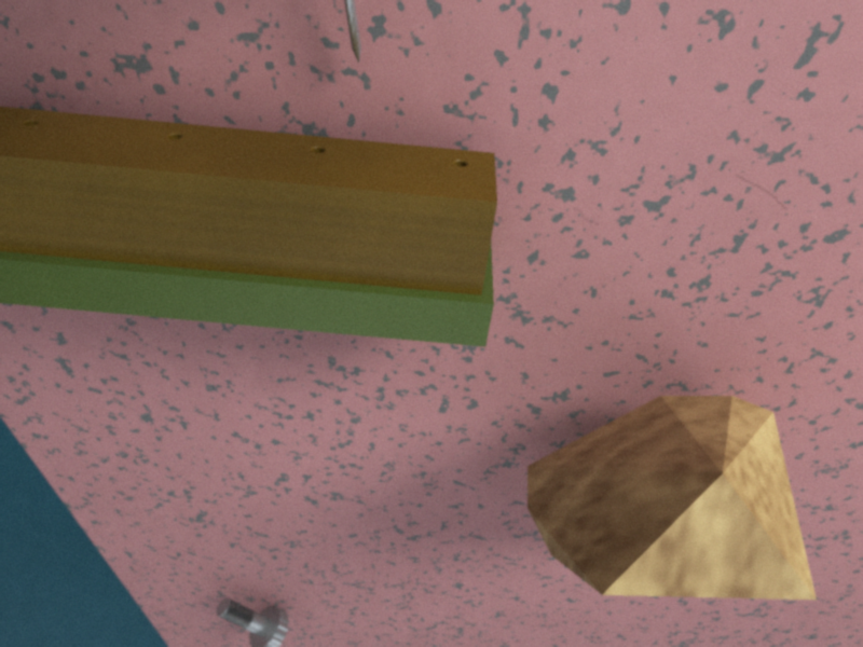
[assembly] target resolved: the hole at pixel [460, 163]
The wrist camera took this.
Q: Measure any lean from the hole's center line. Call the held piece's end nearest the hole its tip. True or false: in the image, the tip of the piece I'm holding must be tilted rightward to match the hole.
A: False
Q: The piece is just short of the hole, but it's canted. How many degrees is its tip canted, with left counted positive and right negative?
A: -7.2°
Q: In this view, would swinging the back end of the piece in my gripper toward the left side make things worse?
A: Yes
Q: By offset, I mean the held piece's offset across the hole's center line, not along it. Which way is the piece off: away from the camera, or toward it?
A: away
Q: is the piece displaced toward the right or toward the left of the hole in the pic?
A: toward the left
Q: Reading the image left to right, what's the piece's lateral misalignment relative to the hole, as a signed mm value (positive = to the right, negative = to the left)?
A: -24 mm
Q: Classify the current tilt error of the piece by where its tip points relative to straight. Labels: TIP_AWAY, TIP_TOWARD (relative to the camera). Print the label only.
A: TIP_AWAY
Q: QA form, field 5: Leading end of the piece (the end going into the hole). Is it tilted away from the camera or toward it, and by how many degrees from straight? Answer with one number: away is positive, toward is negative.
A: 9.8°
